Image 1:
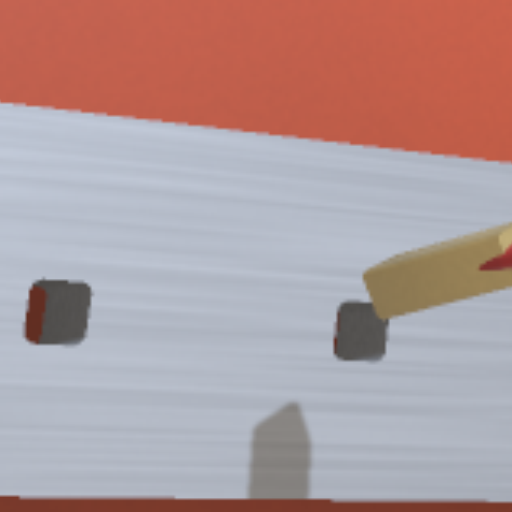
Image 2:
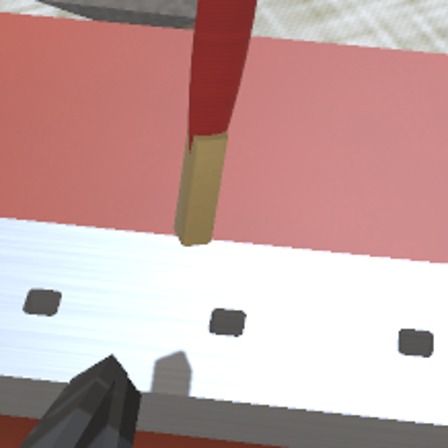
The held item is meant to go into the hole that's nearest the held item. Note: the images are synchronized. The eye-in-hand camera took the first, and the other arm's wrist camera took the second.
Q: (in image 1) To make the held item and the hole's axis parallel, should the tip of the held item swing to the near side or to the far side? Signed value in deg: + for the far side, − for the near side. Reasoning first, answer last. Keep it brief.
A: If it were straight, the held item would be seen about 29° from end-on
It's seen about 37° from end-on
Its back end leans 37 - 29 = 8° to the far side, so its tip points to the near side
Answer: 8
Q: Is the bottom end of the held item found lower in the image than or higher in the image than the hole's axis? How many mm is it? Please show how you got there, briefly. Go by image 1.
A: Tip at [389, 287], hole at [361, 331]
Gap along the axis ≈ 11.7 mm
Pushed straight in, it lands at [308, 293]
Its miss has a component of 41.5 px toward the top of the picture
Scale that way ≈ 13.79 px/mm
Offset = 41.5 / 13.79 = 3.0 mm
Answer: 3.0 mm higher
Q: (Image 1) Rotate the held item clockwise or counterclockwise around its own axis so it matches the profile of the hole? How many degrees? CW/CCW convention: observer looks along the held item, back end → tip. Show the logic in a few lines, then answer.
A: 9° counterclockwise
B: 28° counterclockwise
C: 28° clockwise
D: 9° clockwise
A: Across its tip, its midline runs from [379, 262] to [399, 312]
Matched to the hole, that would run from [390, 260] to [388, 314]
So it's rolled about 28° counterclockwise
Answer: C
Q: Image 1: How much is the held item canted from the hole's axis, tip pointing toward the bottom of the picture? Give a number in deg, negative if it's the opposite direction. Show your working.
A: Tip at [389, 287]
10 mm back along its center line: [479, 263]
If it were straight, that would be at [464, 281]
The difference has a component of 18.2 px toward the top of the picture
At about 15.06 px/mm, that's 18.2 / 15.06 = 1.2 mm
Its back end leans asin(1.2 / 10) = 7° that way, so its tip points toward the bottom of the picture
Answer: 7
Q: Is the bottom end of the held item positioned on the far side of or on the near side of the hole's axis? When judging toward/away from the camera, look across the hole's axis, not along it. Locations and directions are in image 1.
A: Near side
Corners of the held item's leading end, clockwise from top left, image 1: [359, 273], [400, 252], [419, 301], [378, 323]
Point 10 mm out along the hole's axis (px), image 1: [431, 328]
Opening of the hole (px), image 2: [227, 322]
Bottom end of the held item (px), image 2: [192, 235]
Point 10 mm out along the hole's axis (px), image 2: [228, 265]
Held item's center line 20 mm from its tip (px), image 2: [213, 92]
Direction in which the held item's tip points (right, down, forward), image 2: [-0.14, 0.76, 0.64]
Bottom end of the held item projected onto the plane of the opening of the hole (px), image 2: [193, 303]
